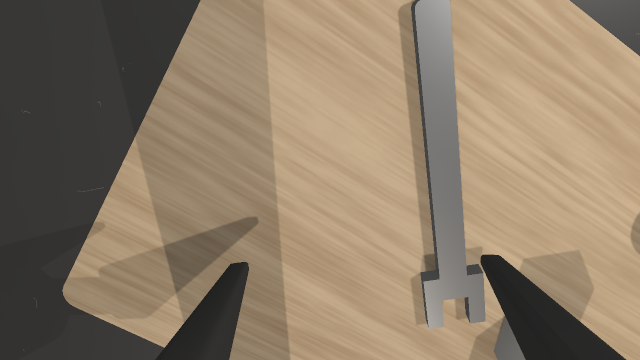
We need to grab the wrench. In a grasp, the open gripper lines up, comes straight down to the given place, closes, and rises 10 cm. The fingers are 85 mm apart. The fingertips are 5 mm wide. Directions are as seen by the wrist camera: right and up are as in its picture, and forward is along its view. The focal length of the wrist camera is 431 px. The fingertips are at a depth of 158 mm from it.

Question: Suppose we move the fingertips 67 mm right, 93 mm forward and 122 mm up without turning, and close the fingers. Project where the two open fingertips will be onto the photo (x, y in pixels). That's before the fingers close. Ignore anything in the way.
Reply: (388, 26) and (535, 19)

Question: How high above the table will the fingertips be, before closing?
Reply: 8 mm

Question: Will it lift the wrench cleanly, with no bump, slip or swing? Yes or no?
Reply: No
